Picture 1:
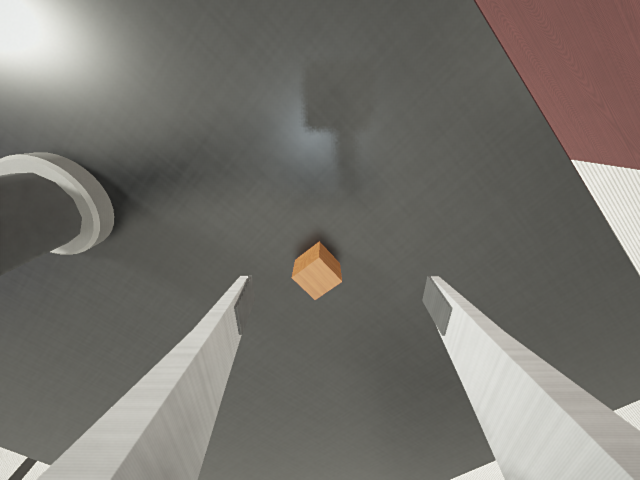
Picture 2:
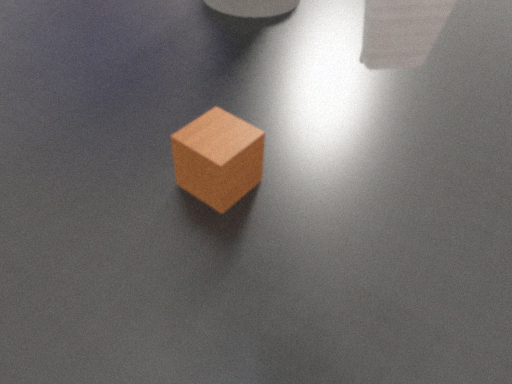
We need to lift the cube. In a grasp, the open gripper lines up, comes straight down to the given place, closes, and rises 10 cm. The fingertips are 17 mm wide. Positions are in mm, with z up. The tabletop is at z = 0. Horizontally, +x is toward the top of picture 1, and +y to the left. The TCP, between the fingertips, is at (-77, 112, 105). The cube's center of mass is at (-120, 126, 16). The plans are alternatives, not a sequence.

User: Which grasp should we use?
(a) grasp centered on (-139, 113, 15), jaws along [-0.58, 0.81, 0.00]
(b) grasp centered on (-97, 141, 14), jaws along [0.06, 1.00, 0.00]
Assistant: (a)

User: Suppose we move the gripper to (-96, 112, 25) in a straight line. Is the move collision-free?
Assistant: Yes

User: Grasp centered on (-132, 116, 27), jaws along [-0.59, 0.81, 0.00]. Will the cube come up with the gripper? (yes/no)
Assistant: yes

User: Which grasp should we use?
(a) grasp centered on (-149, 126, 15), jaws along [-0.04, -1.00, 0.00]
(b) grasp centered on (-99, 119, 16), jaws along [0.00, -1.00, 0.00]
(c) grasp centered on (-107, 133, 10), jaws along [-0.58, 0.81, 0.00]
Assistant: (c)

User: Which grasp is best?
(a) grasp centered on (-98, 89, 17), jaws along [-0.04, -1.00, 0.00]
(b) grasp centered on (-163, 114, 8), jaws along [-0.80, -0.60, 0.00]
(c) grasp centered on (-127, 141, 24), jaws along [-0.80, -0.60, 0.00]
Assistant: (c)

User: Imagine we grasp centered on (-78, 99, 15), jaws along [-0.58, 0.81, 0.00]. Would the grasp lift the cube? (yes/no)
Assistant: no
